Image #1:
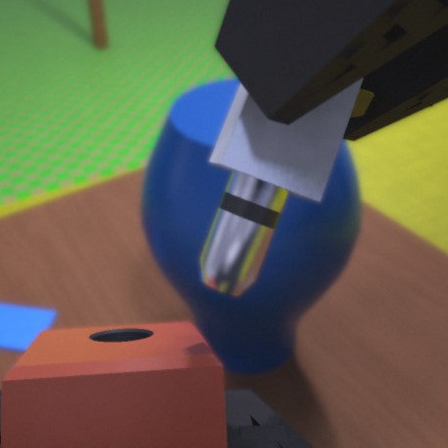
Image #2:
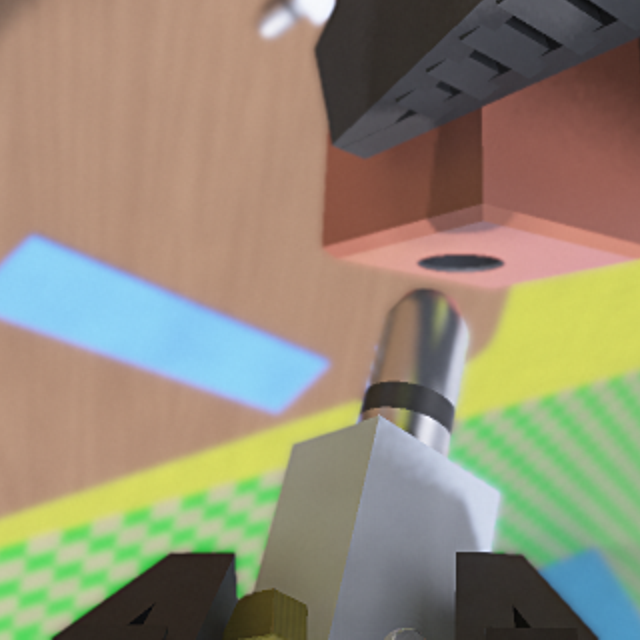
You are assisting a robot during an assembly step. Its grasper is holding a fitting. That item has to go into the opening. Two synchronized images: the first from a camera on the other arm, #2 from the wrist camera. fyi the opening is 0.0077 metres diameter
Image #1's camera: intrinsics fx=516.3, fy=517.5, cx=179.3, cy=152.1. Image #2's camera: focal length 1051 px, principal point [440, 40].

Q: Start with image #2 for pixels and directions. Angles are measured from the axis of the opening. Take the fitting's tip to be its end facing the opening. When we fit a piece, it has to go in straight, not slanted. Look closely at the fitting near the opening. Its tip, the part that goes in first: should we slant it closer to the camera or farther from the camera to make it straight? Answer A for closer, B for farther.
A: A

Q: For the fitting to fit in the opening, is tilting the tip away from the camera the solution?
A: No

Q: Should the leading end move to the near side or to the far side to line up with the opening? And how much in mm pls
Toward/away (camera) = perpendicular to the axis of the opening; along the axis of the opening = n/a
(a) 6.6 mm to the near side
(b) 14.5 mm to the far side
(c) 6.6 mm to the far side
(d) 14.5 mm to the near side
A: b

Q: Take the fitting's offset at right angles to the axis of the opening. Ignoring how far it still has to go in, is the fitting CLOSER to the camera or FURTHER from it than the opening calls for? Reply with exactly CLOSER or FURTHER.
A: CLOSER

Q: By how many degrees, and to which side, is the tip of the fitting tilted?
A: 10° to the right

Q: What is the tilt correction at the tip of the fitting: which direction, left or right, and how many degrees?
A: Left, 10°
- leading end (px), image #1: [220, 287]
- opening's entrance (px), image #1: [121, 334]
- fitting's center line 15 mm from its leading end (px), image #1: [265, 168]
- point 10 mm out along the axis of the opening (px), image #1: [119, 256]
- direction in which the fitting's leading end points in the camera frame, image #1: [-0.36, 0.93, -0.03]
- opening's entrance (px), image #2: [460, 263]
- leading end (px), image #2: [431, 304]
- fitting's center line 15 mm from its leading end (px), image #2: [391, 488]
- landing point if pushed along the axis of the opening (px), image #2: [431, 225]
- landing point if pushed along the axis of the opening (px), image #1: [223, 344]

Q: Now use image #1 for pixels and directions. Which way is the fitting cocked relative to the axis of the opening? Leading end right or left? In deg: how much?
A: 23° left
